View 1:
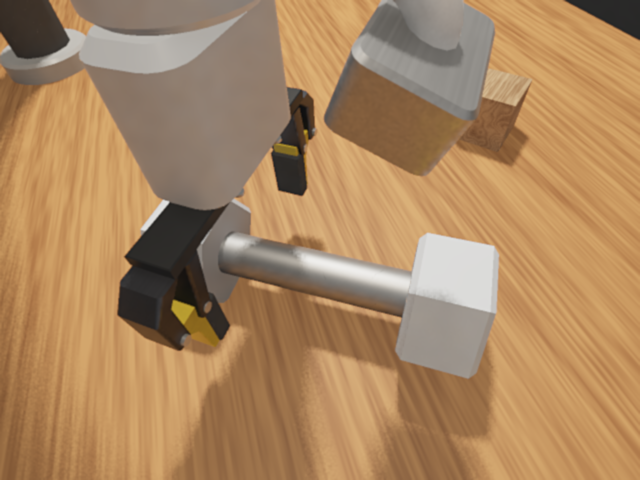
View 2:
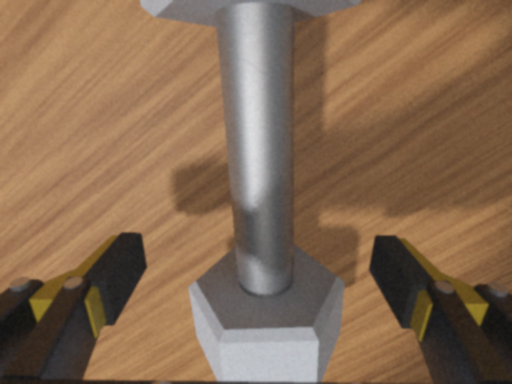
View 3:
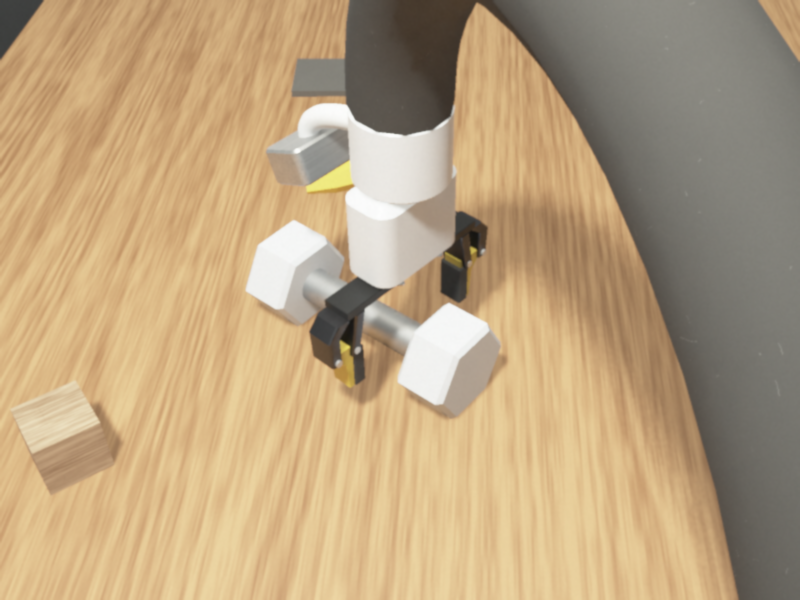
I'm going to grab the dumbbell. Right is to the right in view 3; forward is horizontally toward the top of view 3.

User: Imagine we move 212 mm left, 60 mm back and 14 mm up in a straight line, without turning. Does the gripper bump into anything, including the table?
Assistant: Yes
